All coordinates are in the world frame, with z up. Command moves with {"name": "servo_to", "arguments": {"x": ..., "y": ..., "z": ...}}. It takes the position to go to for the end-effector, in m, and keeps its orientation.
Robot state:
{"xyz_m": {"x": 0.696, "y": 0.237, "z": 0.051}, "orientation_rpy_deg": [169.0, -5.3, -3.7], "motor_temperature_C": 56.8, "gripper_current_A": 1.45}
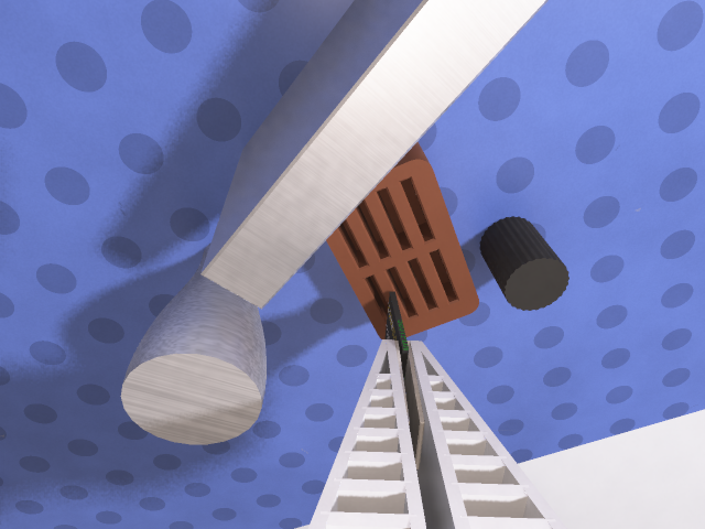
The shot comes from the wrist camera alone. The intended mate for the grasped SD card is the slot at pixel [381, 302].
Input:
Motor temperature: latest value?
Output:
56.8 C
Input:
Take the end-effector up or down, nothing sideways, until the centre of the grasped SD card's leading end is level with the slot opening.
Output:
{"name": "servo_to", "arguments": {"x": 0.696, "y": 0.237, "z": 0.049}}
